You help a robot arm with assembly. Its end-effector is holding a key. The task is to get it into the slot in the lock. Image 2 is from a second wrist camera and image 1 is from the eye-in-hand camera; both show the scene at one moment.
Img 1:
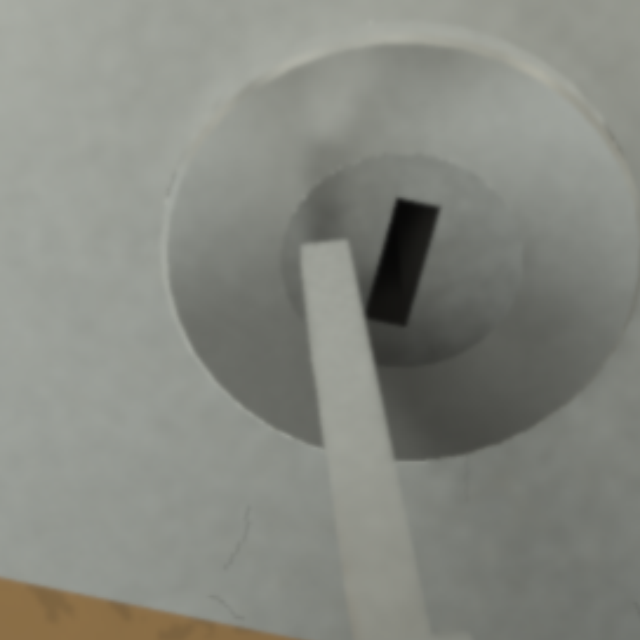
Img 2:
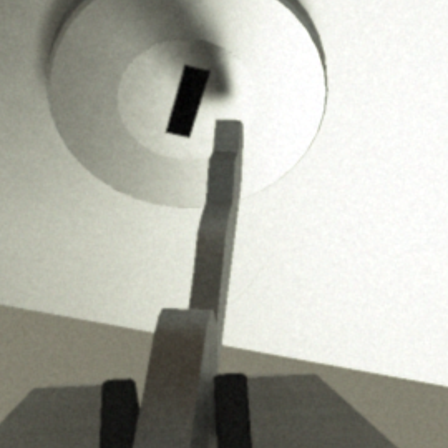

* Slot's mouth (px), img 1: (401, 262)
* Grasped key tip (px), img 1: (324, 274)
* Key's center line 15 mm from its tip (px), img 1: (356, 458)
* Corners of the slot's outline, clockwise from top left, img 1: (396, 196), (441, 206), (406, 327), (362, 318)
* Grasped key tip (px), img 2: (231, 133)
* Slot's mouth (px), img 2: (187, 102)
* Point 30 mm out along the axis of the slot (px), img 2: (181, 331)
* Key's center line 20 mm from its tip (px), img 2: (211, 271)
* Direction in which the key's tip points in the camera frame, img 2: [0.10, -0.79, 0.61]
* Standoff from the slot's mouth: 3.2 mm
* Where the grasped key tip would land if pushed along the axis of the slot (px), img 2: (231, 113)
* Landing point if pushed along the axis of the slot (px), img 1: (324, 245)
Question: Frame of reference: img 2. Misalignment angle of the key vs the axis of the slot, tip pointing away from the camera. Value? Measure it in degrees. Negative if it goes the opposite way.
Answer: 3.0
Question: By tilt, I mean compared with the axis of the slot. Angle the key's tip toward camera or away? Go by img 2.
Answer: toward
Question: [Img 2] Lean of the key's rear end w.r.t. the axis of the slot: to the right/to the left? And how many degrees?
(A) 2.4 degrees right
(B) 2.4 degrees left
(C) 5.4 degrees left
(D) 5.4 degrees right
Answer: C
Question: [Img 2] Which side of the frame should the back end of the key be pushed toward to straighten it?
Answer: Right
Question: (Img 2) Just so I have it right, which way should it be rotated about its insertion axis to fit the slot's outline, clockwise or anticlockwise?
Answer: Clockwise
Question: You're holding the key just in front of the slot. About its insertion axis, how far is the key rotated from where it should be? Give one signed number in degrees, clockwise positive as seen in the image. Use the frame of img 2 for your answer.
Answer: -17.5°
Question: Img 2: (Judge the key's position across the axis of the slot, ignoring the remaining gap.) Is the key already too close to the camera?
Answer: No
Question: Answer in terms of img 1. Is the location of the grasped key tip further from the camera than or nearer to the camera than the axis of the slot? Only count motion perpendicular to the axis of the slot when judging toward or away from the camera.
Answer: Nearer
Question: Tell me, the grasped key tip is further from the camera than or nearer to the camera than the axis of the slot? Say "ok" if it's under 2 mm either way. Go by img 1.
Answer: ok
